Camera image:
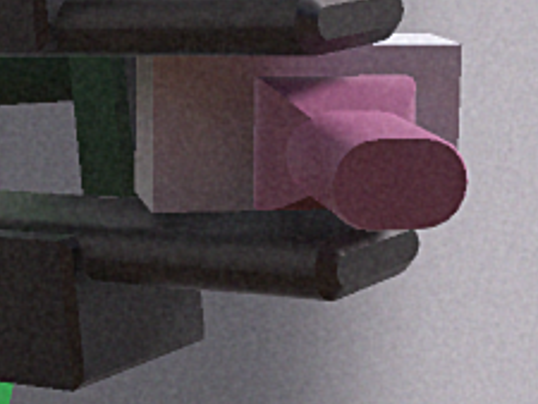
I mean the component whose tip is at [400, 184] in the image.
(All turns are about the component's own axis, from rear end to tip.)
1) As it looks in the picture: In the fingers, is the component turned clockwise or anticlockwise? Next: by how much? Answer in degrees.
6° clockwise
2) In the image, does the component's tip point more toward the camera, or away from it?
toward
